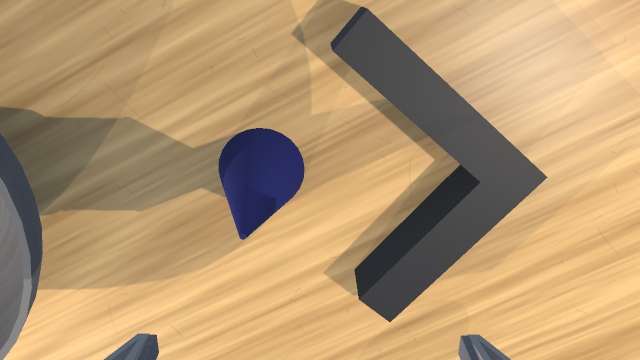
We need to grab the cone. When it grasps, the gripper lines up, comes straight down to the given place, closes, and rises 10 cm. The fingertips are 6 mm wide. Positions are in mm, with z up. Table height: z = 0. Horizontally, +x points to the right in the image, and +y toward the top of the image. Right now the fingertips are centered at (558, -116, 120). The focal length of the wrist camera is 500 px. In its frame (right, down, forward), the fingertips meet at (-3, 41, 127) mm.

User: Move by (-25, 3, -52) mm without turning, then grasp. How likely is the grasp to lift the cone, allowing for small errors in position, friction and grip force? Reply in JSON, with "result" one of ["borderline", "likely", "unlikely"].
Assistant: {"result": "borderline"}

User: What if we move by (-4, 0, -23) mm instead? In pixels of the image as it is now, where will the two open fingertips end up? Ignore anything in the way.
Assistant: (165, 291) and (422, 292)
